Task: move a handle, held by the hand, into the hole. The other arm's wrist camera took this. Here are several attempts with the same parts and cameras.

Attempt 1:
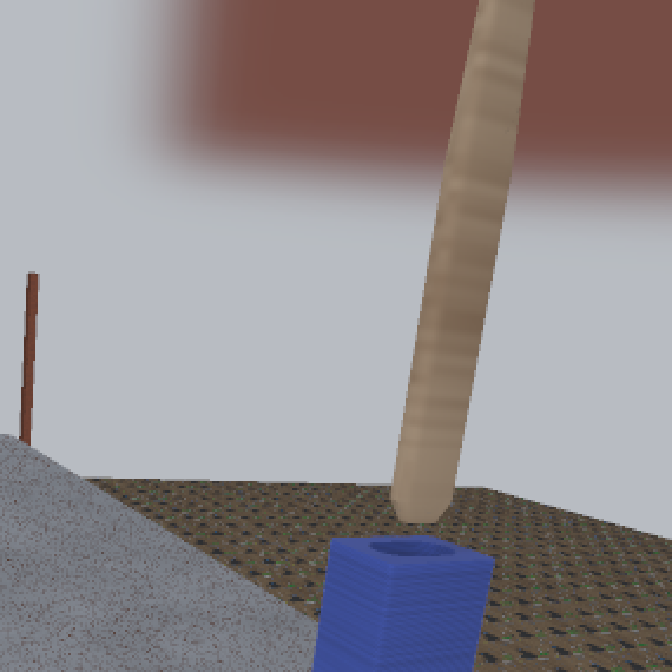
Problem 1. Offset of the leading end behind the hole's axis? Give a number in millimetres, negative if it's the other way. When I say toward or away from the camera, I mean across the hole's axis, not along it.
0.0
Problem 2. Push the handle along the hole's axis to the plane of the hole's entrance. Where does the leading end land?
x=412, y=548

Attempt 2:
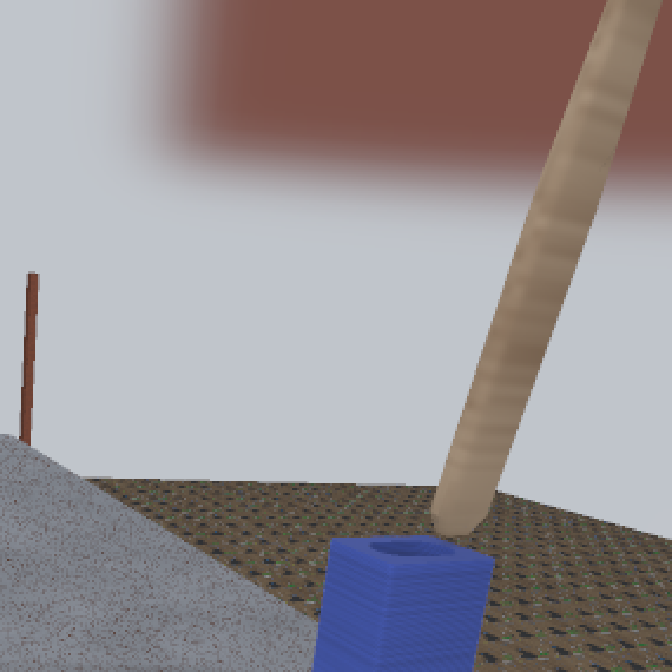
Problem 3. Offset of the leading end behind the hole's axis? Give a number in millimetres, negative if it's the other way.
10.6
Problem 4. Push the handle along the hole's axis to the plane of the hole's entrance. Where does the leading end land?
x=449, y=543
